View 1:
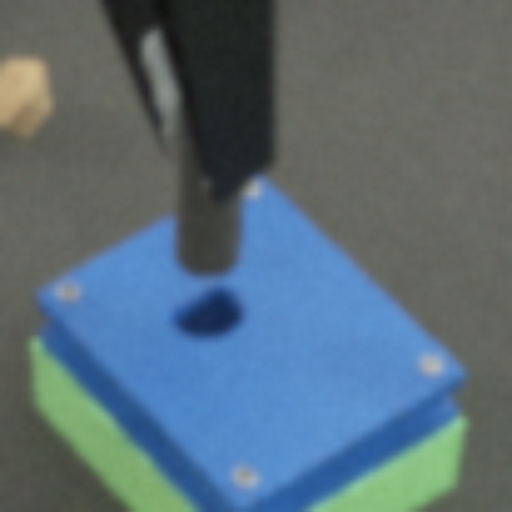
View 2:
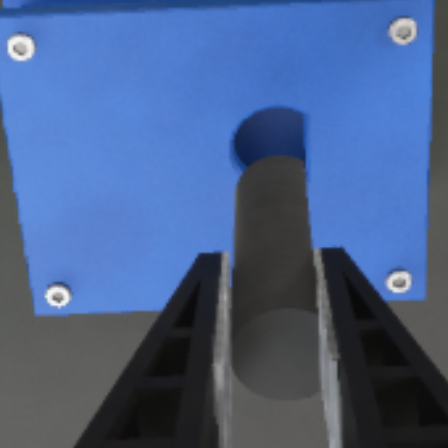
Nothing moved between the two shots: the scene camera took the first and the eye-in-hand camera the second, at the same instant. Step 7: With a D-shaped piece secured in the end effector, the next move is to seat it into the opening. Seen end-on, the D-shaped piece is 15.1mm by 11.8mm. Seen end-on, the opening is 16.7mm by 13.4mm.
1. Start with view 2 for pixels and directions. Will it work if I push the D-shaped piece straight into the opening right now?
Yes. It's lined up and straight, so push it straight in.
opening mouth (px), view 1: [206, 309]
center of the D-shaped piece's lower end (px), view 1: [207, 253]
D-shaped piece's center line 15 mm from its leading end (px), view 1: [209, 201]
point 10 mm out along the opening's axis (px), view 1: [207, 276]
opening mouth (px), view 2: [278, 149]
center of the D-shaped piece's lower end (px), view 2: [279, 195]
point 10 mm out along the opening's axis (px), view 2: [279, 175]
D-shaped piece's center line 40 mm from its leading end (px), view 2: [286, 346]
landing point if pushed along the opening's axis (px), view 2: [277, 148]
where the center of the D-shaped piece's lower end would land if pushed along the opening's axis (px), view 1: [206, 310]
